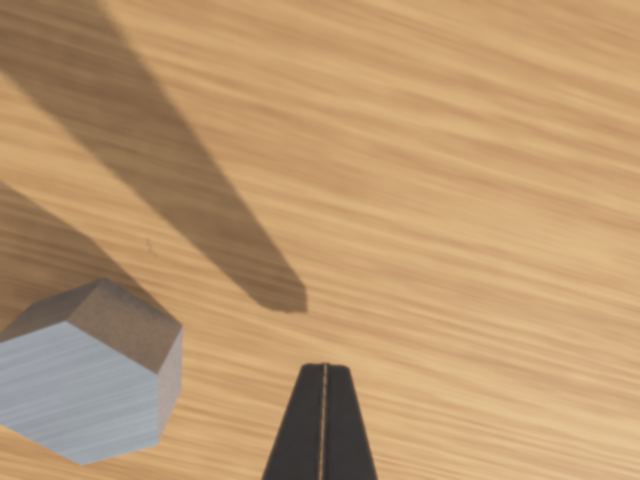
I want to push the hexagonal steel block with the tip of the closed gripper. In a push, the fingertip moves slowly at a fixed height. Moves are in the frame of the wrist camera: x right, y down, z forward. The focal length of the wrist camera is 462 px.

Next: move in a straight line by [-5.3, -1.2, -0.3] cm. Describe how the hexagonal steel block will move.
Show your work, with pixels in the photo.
The push goes from [325, 371] to [81, 322].
In the photo, it goes mostly left.
The center of mass is at [93, 372].
The push's line passes above the center of mass.
Pushing left, above the center of mass, turns it counterclockwise.
Answer: It slides, and turns counterclockwise by about 45° (seen from above).
